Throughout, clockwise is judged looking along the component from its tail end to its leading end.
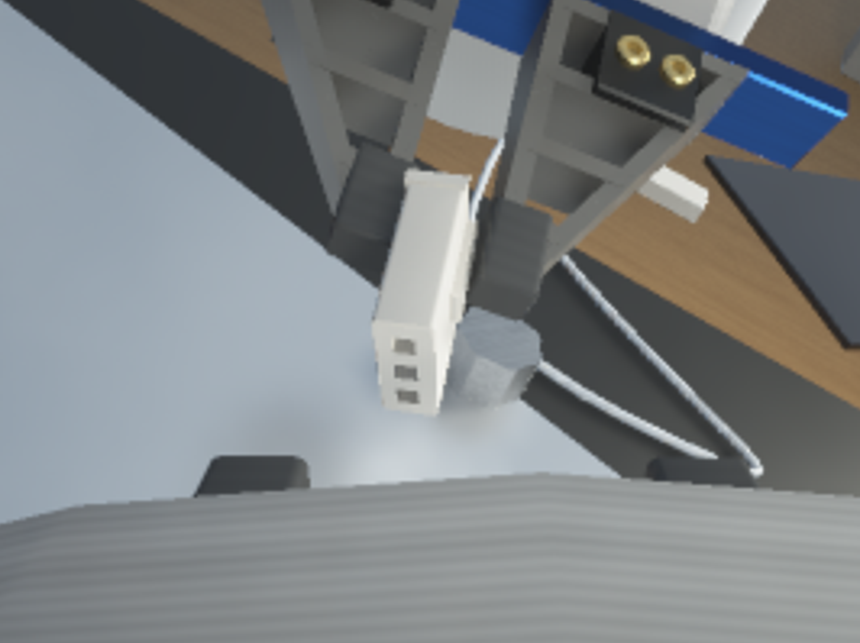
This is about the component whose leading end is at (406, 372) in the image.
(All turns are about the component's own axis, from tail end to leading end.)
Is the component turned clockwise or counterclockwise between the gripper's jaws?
clockwise
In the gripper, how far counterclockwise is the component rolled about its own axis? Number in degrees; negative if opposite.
-19.0
